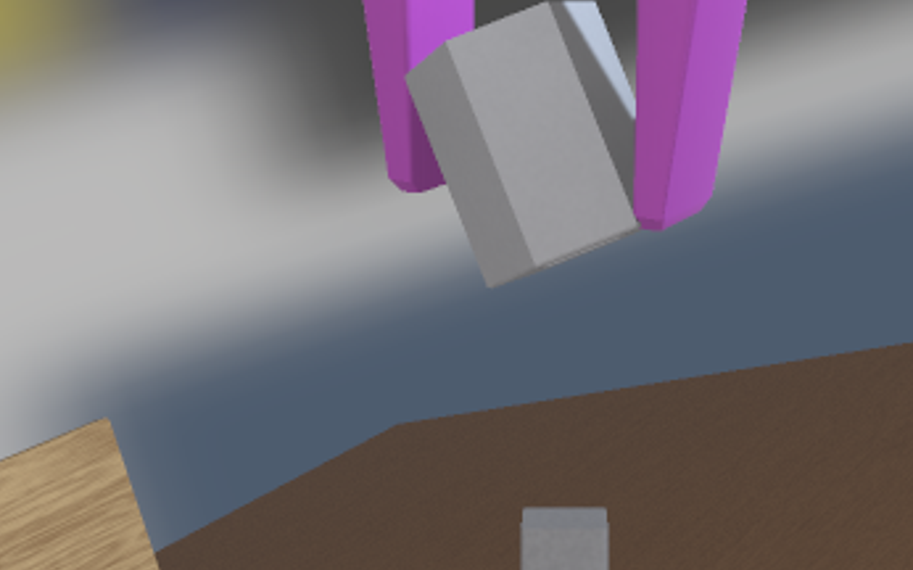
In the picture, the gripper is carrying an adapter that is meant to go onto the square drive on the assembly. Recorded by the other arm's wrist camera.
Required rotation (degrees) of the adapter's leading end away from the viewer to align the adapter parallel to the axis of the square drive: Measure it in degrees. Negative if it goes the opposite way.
6
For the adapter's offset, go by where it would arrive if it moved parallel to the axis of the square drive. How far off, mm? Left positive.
-2.2 mm
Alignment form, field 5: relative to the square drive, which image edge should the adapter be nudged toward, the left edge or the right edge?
Left edge
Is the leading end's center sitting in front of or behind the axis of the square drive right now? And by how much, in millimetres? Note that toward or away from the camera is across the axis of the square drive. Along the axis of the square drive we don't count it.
In front, 1.2 mm
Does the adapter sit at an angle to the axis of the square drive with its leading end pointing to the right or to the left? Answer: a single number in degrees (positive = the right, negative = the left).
22
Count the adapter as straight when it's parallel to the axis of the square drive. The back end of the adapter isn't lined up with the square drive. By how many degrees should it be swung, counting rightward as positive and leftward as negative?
+22°
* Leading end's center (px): (584, 251)
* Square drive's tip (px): (564, 517)
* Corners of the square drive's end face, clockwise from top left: (523, 507), (605, 507), (608, 529), (521, 529)
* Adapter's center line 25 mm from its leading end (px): (501, 42)
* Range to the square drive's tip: 16.5 cm
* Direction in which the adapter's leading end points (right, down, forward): [0.37, 0.93, -0.05]
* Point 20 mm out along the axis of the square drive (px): (564, 340)
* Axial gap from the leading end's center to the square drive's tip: 30.1 mm
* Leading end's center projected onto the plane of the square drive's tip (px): (584, 520)
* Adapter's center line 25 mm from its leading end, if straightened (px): (585, 22)
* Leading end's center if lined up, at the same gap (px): (564, 250)
